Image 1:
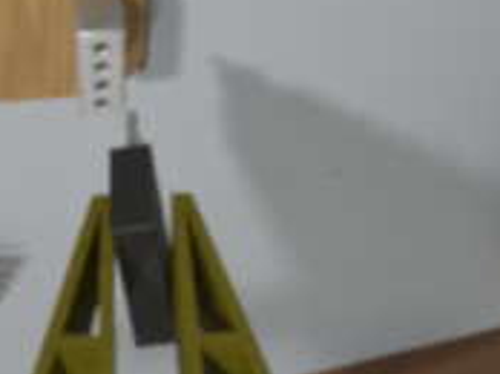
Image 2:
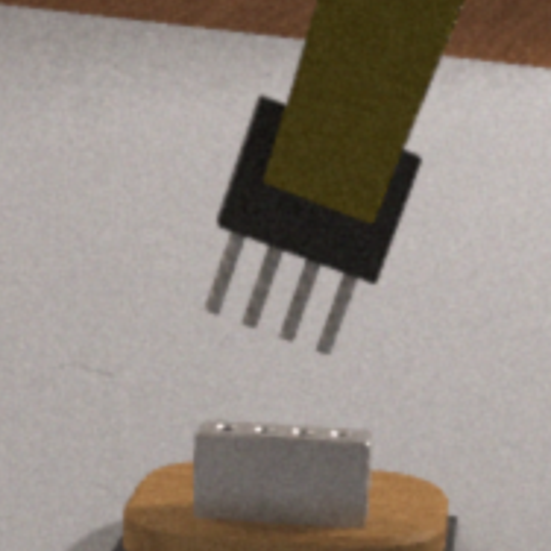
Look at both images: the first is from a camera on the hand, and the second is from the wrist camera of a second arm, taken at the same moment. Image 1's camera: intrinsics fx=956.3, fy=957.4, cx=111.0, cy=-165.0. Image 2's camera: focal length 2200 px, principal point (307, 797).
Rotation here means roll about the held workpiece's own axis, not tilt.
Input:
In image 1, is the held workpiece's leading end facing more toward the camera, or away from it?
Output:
Away

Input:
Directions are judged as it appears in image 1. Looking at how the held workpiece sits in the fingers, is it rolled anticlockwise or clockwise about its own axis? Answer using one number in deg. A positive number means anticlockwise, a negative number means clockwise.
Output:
9
